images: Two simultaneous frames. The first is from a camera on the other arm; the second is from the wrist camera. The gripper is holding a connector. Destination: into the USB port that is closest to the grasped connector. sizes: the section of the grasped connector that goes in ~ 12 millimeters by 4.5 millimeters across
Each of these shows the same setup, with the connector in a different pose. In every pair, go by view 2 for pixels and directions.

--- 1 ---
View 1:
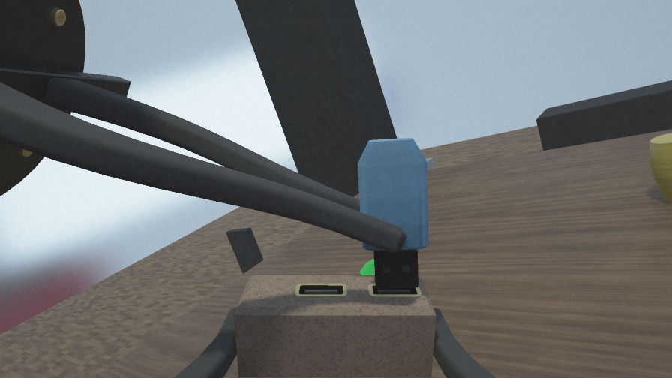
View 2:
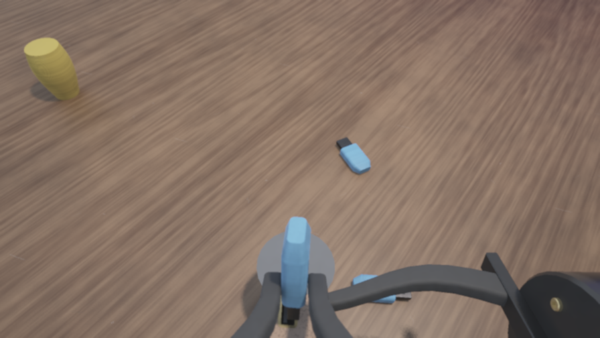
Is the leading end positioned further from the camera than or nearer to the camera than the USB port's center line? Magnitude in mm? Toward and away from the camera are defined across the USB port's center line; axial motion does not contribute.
0 mm
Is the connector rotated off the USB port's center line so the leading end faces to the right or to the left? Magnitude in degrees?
Right, 4.4 degrees
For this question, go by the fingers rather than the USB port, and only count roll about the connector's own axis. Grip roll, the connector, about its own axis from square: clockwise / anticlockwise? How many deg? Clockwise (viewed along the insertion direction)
Clockwise, 4.0 degrees
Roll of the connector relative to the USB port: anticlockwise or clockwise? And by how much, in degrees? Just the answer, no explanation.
Clockwise, 4.0 degrees
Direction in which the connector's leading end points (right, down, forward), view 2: [-0.03, 0.81, 0.59]
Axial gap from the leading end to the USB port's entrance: 3 mm

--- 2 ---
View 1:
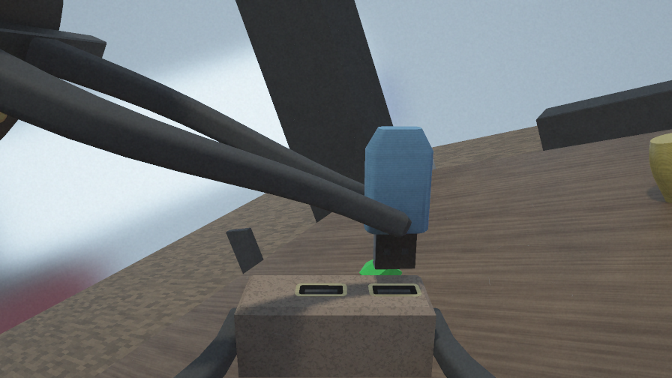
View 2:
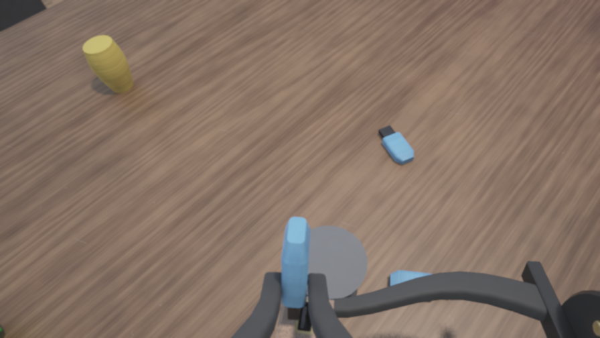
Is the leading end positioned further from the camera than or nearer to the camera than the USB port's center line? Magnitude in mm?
Further, 1 mm
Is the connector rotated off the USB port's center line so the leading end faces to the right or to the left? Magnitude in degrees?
0.0 degrees
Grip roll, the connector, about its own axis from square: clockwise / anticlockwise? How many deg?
Clockwise, 2.9 degrees
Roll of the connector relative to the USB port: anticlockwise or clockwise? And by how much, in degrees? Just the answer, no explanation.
Anticlockwise, 3.9 degrees
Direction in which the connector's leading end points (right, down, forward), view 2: [-0.03, 0.81, 0.59]
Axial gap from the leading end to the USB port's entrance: 5 mm

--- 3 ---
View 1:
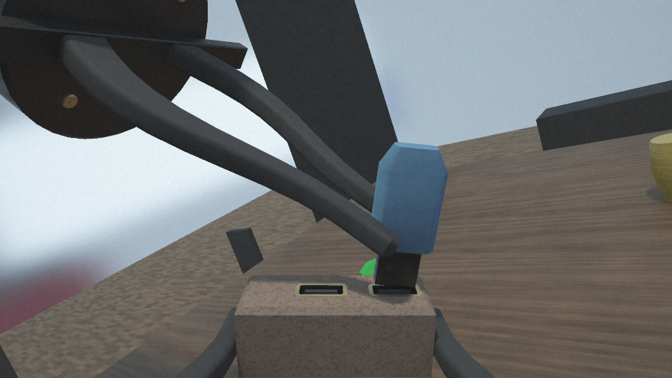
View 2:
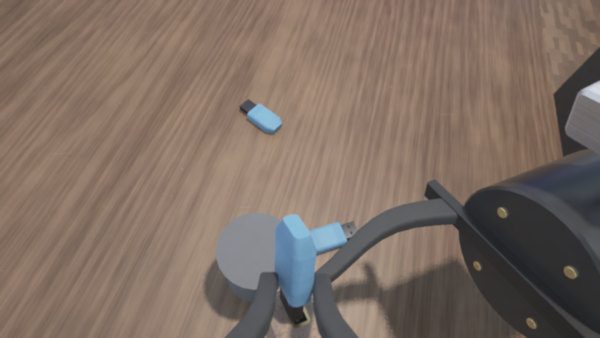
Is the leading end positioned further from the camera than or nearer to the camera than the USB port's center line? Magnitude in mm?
Nearer, 1 mm
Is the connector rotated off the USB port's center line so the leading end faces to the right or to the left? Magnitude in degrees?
Left, 0.2 degrees
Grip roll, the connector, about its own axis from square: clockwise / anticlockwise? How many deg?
Anticlockwise, 26.3 degrees
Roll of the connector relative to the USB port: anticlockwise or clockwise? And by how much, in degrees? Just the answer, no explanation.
Anticlockwise, 1.7 degrees
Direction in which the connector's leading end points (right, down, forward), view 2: [-0.06, 0.84, 0.54]
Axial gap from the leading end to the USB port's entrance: 1 mm

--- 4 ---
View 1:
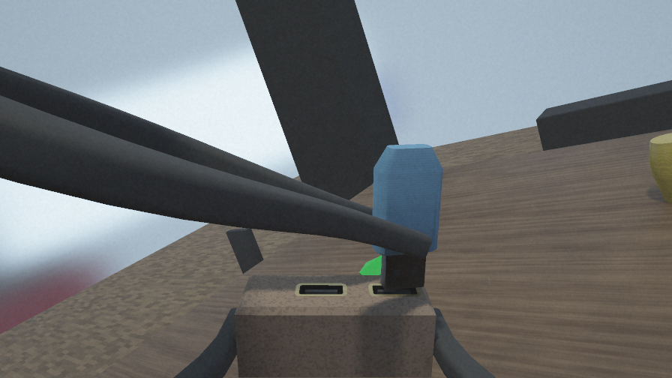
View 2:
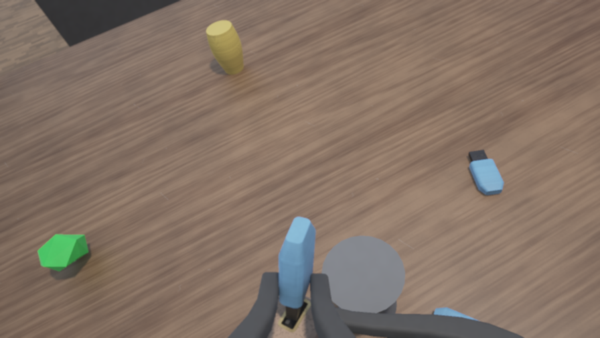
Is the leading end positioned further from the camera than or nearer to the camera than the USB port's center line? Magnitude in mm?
Further, 2 mm
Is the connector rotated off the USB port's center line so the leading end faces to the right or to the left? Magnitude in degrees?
0.0 degrees
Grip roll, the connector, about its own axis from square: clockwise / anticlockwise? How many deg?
Clockwise, 16.0 degrees
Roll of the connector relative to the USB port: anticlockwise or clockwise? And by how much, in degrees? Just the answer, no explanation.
Anticlockwise, 11.5 degrees
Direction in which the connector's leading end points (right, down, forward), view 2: [-0.03, 0.81, 0.59]
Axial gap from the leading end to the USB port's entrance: 1 mm
